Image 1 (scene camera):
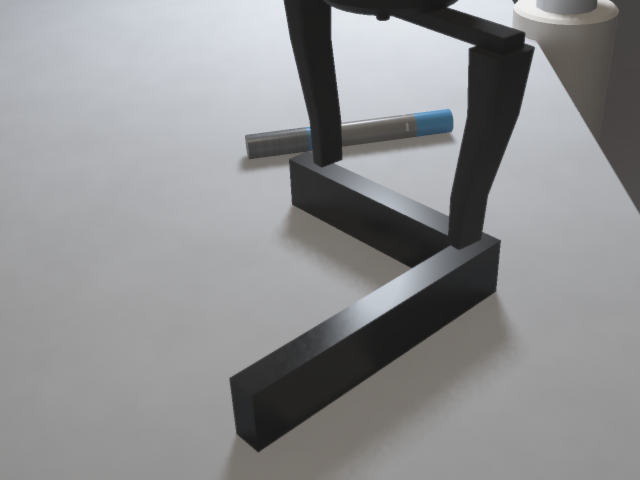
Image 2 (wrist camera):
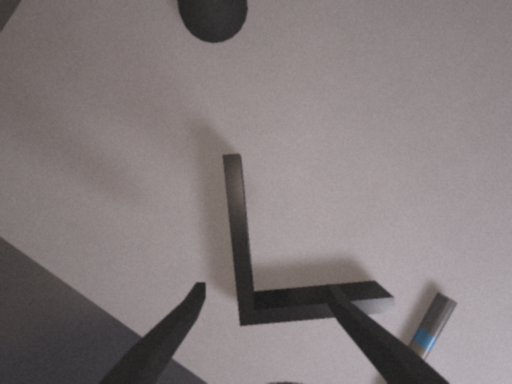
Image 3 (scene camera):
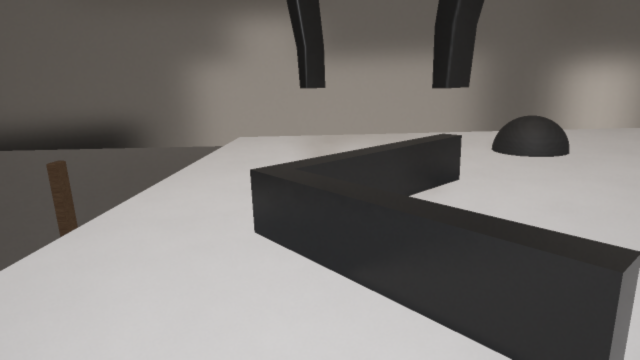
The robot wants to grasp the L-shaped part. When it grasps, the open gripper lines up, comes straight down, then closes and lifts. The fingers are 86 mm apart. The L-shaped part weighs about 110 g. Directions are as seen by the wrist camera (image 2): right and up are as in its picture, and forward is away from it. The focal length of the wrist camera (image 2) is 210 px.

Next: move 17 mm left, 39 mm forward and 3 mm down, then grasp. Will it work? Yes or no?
Yes

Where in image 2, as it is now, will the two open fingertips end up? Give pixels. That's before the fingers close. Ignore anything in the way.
(197, 273) and (292, 275)
